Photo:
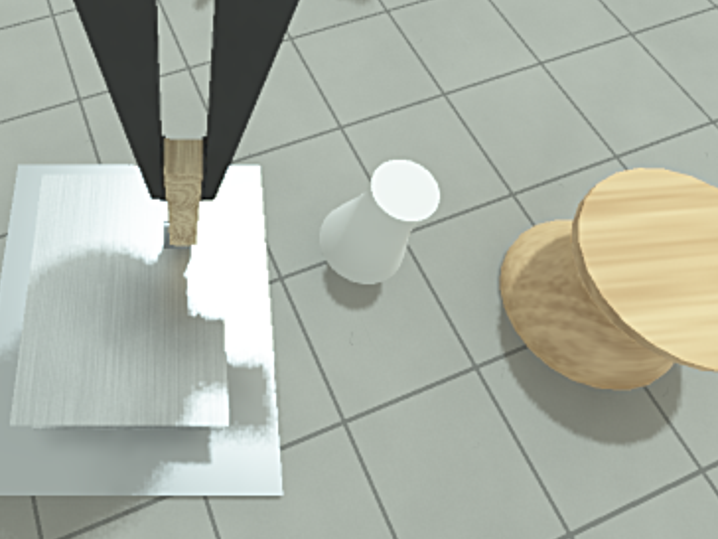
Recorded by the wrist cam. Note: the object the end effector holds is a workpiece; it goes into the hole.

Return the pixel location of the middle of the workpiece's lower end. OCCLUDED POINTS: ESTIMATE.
(183, 232)
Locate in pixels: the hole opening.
(176, 234)
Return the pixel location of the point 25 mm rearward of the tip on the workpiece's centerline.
(183, 209)
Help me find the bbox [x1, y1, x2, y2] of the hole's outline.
[162, 221, 191, 248]
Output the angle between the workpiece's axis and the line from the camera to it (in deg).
16
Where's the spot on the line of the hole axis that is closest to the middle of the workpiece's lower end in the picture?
(176, 228)
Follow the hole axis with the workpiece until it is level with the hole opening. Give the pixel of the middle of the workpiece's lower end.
(183, 238)
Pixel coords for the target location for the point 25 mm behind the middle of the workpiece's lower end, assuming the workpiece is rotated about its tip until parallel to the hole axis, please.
(184, 204)
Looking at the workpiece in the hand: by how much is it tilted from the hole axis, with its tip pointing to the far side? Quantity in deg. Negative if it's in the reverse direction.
3
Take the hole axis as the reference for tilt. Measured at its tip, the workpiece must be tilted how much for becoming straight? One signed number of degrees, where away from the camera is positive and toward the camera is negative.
-3°
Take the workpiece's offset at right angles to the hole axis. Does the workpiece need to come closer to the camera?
No.
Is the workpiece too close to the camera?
Yes.
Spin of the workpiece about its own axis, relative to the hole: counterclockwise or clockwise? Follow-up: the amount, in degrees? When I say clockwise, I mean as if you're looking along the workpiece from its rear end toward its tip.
1° clockwise
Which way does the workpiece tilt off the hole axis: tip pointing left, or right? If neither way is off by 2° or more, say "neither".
neither
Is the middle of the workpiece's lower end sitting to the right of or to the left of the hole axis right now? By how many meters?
0.0024 m right
